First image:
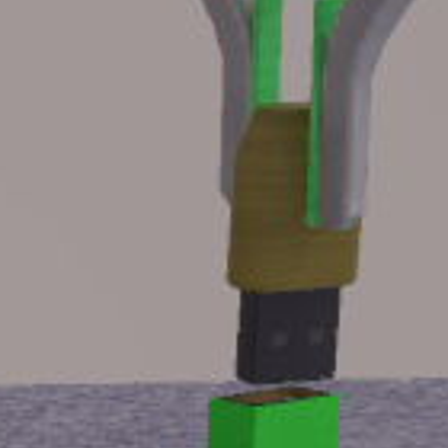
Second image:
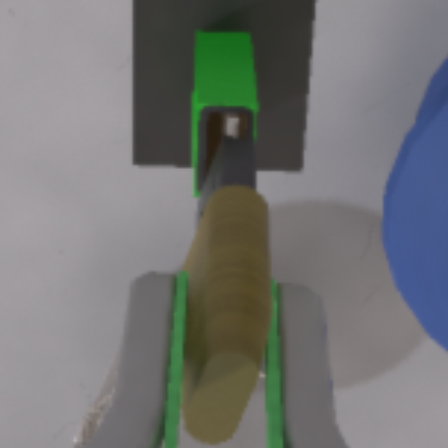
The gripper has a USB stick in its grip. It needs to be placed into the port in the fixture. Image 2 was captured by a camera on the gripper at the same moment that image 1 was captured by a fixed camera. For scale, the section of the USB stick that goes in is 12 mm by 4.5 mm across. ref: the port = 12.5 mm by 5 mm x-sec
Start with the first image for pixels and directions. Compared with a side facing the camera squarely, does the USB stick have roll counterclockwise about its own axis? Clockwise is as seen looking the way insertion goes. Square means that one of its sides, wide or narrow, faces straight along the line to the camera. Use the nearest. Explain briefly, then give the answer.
Across its tip, its midline runs from [243, 382] to [325, 375]
Square to the camera, that would run from [235, 375] to [333, 381]
So it's rolled about 34° counterclockwise
Answer: Yes
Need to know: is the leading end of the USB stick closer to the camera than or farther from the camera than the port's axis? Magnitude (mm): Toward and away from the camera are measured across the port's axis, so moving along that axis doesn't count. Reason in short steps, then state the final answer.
The first image: tip at [284, 378], port at [275, 396]
The second image: tip at [226, 173], port at [224, 152]
Let g be the gap along the axis, d the offset away from the first image's camera, and s the offset to the right in the first image
s ≈ 1.1 mm
In the first image it looks 2.2 mm out along the axis: 0.98 g + 0.18 d = 2.2
In the second image it looks 0.0 mm across the axis (right is positive): 0.6 d - 0.8 s = 0.0
Solving: g = 2.0 mm, d = 1.5 mm
Answer: Farther, 1.5 mm
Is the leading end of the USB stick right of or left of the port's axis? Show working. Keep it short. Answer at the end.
Tip at [284, 378], port at [275, 396]
Gap along the axis ≈ 2.0 mm
Pushed straight in, it lands at [283, 394]
Its miss has a component of 8.7 px right
Scale that way ≈ 8.17 px/mm
Offset = 8.7 / 8.17 = 1.1 mm
Answer: Right
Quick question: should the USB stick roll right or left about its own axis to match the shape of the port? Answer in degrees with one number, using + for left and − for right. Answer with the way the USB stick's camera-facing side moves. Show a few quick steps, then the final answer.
Across its tip, its midline runs from [243, 382] to [325, 375]
Matched to the port, that would run from [251, 385] to [317, 372]
So it's rolled about 15° left
Answer: -15
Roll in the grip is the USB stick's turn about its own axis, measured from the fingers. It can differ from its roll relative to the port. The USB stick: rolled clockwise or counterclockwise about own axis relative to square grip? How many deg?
Clockwise, 15°
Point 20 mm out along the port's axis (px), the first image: [282, 235]
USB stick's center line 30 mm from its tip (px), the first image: [301, 138]
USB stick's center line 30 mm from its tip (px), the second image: [221, 365]
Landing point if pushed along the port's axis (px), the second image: [225, 163]
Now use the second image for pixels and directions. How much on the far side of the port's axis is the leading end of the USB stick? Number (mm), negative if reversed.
1.8
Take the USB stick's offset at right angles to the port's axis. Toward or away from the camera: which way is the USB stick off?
Away from the camera
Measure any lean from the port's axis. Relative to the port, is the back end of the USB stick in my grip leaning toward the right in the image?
No
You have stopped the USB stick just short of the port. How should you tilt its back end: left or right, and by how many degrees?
Right, 3°
